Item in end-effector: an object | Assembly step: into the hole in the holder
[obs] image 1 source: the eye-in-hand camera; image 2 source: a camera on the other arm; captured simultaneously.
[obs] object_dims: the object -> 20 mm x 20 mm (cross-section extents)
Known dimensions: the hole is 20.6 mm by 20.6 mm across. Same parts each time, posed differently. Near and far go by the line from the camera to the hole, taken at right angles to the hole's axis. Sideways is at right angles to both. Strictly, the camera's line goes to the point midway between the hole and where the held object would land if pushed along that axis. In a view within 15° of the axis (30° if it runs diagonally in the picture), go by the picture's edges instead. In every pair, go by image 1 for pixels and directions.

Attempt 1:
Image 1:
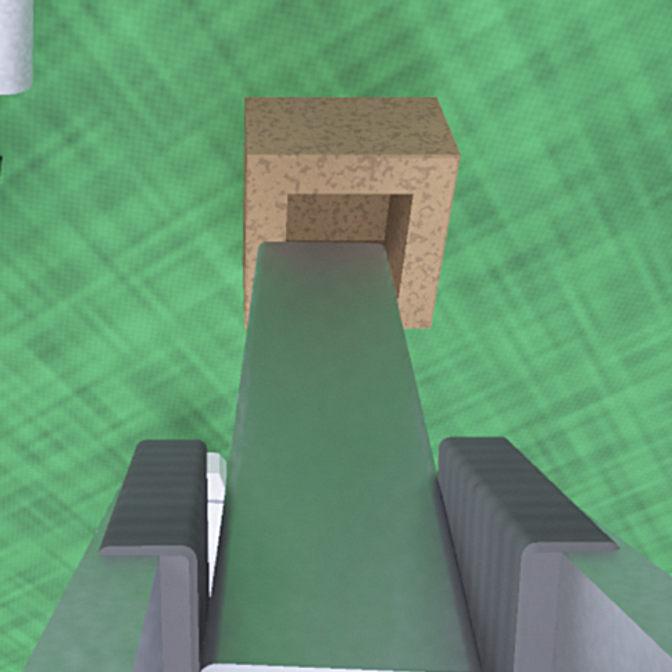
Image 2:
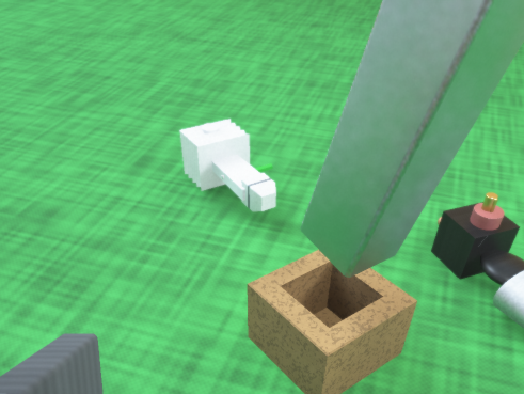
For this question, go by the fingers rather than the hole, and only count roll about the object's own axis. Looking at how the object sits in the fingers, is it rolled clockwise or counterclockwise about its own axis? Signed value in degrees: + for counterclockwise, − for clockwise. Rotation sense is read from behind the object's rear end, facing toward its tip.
0

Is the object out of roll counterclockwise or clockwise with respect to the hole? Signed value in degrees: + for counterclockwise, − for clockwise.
+1

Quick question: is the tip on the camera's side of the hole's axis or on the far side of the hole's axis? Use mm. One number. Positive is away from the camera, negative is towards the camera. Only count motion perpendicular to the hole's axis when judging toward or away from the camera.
+0.2
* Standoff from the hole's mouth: 14.1 mm

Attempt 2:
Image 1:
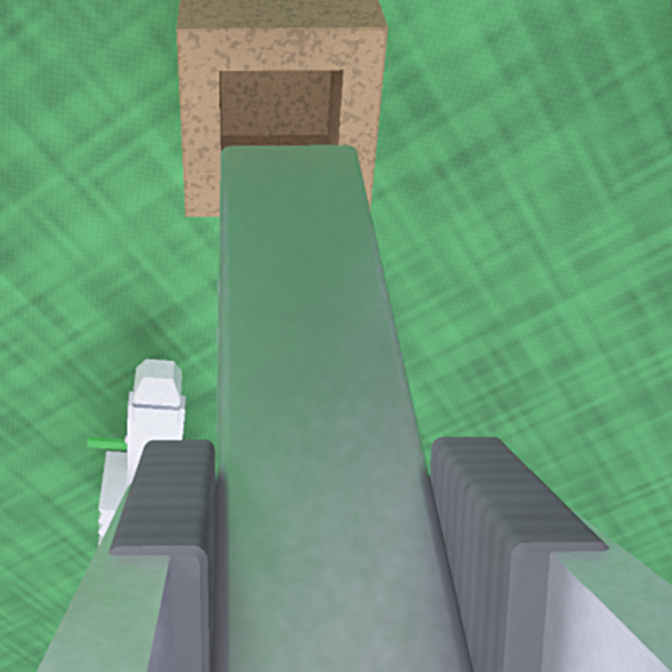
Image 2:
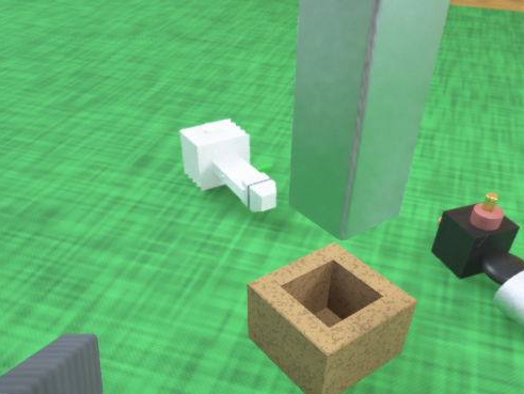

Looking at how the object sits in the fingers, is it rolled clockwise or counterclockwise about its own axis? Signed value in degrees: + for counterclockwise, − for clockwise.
0

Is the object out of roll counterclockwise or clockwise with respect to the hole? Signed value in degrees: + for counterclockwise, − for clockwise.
0

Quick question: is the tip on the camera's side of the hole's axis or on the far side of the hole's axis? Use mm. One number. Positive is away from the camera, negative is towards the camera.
0.0
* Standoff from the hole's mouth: 27.1 mm

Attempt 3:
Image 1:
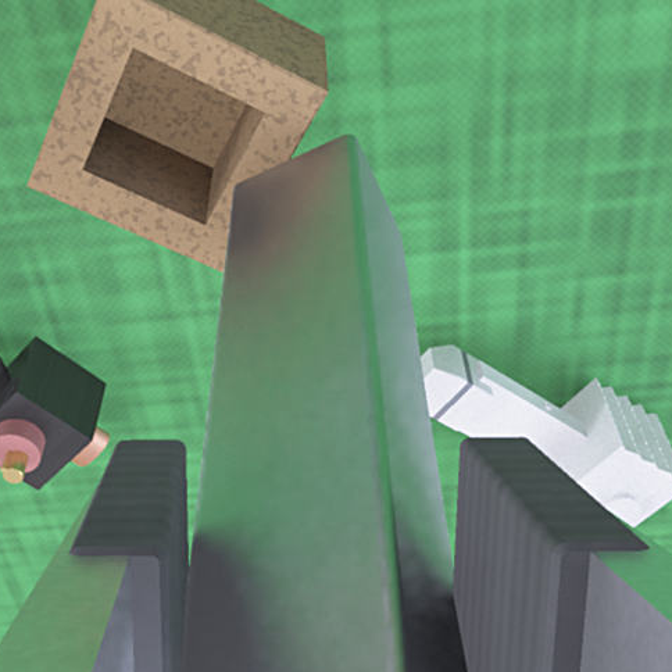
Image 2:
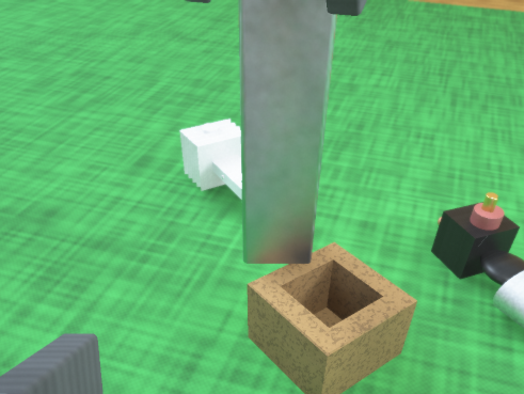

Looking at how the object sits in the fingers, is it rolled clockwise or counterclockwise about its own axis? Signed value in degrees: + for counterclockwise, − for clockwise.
+27

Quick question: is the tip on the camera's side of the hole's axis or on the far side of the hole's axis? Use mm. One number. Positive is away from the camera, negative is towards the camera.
+8.5
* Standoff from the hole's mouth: 2.6 mm

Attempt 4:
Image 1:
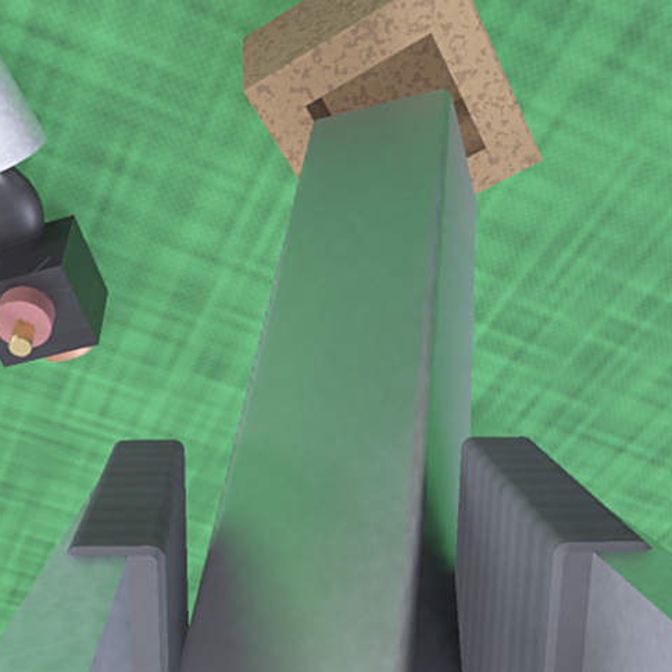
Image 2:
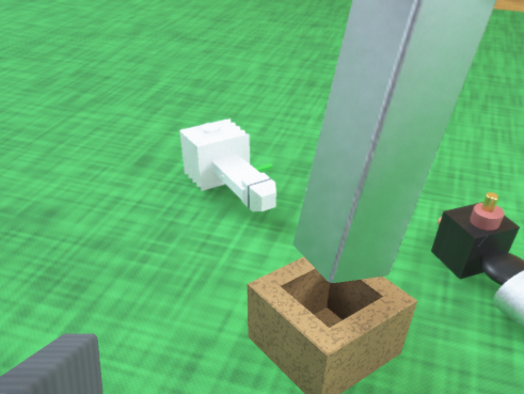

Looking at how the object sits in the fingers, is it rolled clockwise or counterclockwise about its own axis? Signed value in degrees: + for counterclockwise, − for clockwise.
+21

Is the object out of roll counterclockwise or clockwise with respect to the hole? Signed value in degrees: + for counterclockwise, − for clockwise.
-11

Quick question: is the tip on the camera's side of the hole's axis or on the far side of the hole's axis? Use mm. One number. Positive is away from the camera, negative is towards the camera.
+0.5
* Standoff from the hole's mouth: 10.6 mm

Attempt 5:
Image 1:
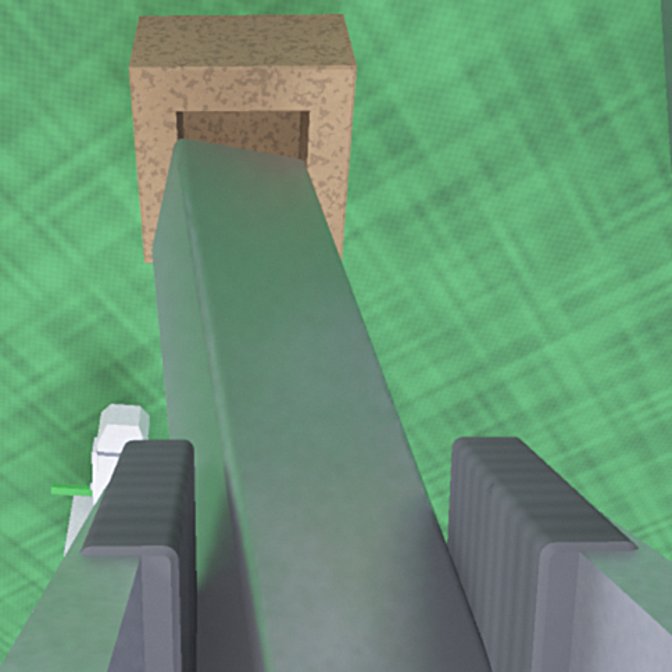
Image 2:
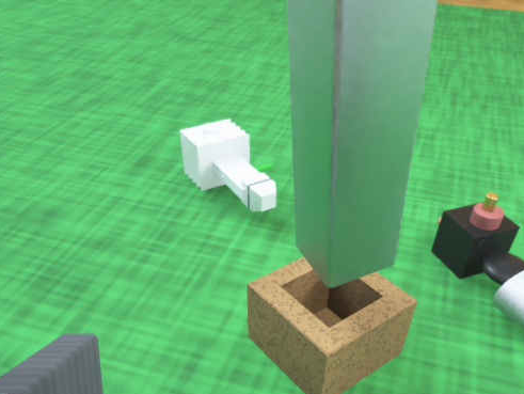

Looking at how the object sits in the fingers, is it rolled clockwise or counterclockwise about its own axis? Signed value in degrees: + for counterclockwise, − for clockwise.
-14

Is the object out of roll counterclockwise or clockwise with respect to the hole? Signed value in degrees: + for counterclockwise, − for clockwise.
-14

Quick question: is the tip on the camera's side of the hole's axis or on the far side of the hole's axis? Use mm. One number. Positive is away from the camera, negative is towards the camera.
-0.2
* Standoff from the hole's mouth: 12.3 mm
